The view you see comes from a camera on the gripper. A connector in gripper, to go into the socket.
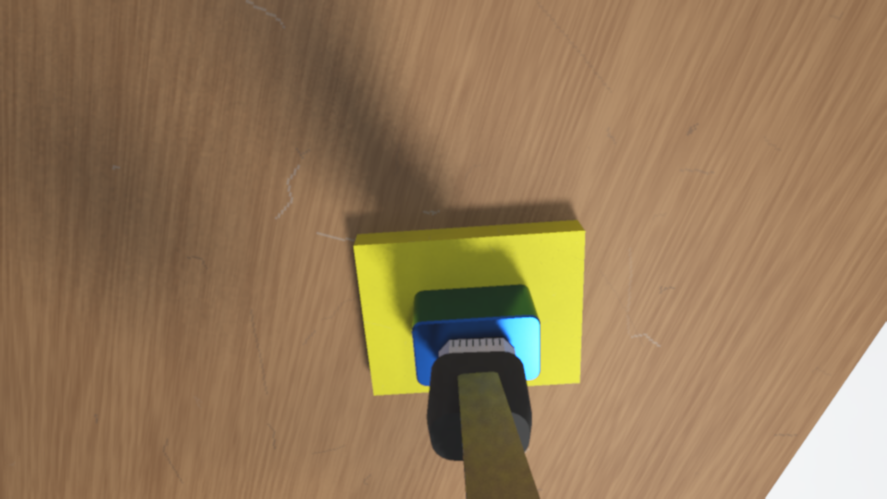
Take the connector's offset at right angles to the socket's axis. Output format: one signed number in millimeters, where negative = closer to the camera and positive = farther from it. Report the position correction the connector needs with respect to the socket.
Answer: 1.0
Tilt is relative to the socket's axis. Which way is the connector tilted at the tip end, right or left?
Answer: Right
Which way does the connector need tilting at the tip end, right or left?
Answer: Left
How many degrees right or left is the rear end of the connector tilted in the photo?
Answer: 3° left.
